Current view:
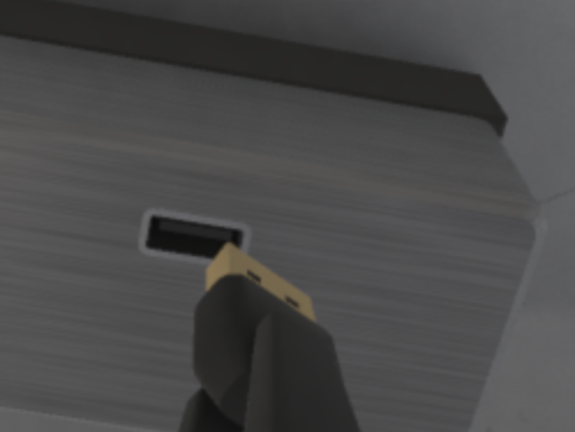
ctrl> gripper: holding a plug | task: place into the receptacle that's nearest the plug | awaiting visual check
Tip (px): (258, 284)
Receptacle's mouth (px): (194, 239)
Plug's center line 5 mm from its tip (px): (260, 301)
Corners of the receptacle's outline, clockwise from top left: (150, 214), (244, 230), (237, 263), (144, 248)
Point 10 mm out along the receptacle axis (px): (192, 275)
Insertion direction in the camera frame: [0.04, -0.44, 0.89]
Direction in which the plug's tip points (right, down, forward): [0.01, -0.35, 0.94]
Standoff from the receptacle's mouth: 18.3 mm
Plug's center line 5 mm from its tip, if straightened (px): (259, 305)
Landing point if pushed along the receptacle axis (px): (254, 216)
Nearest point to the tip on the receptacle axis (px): (190, 309)
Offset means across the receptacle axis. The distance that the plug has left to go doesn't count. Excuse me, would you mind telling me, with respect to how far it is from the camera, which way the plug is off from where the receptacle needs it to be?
Too near the camera
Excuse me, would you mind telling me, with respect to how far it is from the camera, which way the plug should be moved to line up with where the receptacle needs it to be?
Farther from the camera
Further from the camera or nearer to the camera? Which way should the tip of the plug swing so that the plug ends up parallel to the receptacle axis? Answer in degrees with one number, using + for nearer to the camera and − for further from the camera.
6
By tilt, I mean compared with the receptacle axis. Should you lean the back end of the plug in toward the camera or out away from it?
away
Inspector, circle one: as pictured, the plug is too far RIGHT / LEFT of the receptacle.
Right
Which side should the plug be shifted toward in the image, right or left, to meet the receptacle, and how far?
Left, 7.9 mm
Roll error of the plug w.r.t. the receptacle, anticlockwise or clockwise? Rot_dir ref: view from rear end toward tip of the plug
Clockwise
